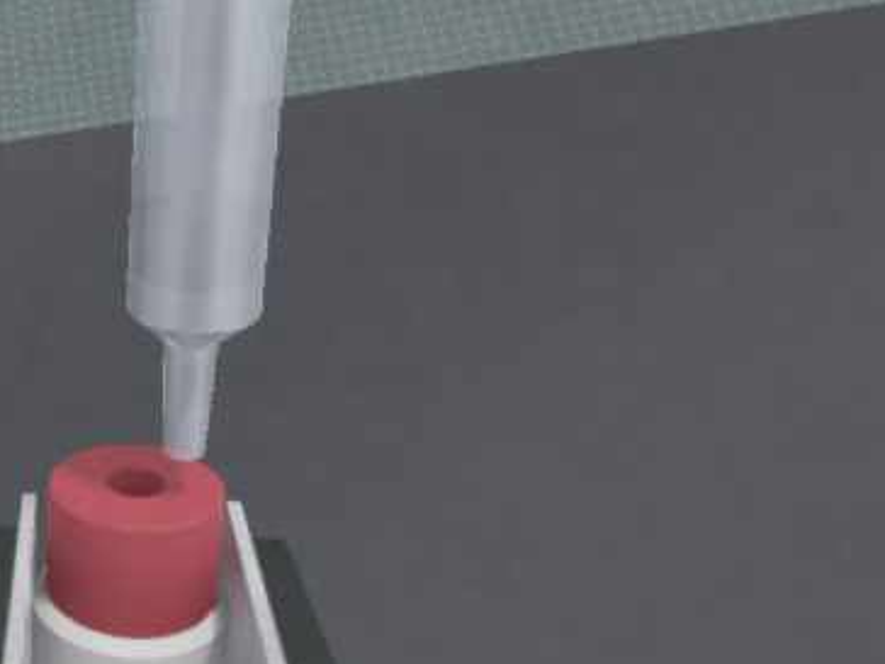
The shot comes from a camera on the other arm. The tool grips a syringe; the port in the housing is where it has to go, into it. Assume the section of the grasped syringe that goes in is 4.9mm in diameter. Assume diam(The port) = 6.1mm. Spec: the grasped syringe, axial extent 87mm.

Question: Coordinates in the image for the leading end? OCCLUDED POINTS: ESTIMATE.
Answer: (183, 450)

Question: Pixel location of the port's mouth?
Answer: (135, 482)

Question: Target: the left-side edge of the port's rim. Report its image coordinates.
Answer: (105, 480)

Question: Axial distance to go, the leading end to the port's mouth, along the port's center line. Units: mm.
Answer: 5.0 mm

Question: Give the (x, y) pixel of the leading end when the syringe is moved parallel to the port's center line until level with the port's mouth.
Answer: (180, 495)

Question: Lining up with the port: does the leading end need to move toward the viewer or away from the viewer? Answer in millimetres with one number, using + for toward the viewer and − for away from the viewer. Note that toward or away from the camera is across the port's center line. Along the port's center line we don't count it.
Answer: -2.0

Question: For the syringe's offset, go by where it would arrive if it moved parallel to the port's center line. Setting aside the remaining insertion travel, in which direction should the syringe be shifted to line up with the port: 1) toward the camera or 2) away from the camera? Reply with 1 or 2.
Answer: 2

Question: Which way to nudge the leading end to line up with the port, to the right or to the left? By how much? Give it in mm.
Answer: Left, 4.4 mm
